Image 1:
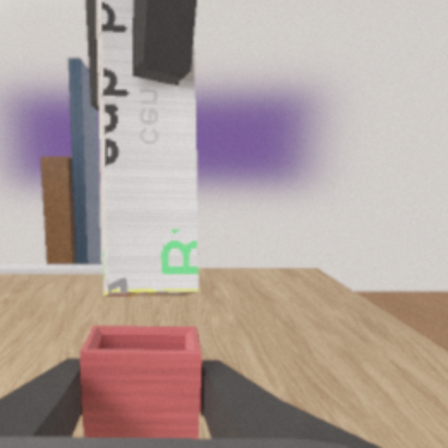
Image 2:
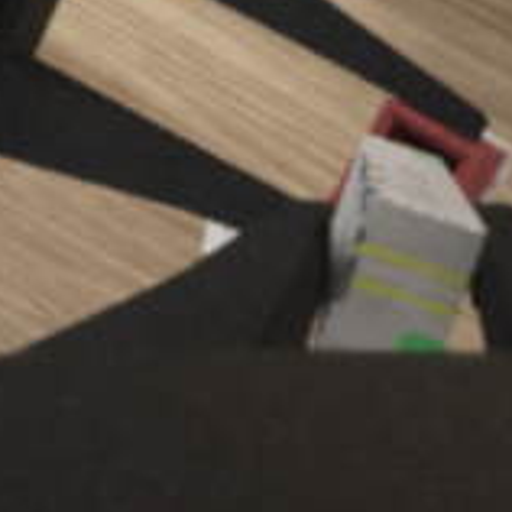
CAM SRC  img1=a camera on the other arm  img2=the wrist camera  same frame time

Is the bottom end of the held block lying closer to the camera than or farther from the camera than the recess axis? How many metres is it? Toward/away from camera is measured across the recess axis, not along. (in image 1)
farther, 0.0005 m
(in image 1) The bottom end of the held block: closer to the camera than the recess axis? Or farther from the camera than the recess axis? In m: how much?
farther, 0.0005 m
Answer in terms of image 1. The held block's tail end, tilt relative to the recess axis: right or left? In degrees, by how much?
left, 1°
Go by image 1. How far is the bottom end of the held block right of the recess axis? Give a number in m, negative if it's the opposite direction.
+0.0019
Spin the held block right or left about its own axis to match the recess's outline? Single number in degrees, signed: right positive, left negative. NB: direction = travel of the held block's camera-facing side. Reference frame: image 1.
-11
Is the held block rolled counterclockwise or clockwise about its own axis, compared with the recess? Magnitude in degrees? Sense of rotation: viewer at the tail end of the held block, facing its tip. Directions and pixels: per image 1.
counterclockwise, 11°
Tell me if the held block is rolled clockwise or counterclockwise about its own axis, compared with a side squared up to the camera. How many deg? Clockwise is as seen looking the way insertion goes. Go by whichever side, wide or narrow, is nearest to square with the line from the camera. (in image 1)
counterclockwise, 8°
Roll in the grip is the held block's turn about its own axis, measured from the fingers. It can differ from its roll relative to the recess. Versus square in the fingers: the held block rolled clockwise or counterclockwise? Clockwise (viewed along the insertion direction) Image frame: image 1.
clockwise
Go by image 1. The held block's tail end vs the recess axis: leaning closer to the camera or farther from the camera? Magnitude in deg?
farther, 16°
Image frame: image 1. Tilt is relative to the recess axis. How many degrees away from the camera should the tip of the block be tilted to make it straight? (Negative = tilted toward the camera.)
16°
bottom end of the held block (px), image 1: (149, 294)
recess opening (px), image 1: (142, 337)
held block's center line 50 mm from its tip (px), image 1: (145, 120)
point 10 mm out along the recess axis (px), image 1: (142, 305)
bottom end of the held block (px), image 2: (383, 198)
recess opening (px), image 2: (398, 187)
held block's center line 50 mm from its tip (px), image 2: (391, 243)
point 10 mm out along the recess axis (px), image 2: (388, 189)
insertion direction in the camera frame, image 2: [0.20, -0.08, 0.98]
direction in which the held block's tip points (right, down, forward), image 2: [-0.06, -0.19, 0.98]
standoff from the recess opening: 0.0131 m
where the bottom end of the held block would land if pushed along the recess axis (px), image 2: (396, 196)
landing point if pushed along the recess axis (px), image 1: (149, 337)
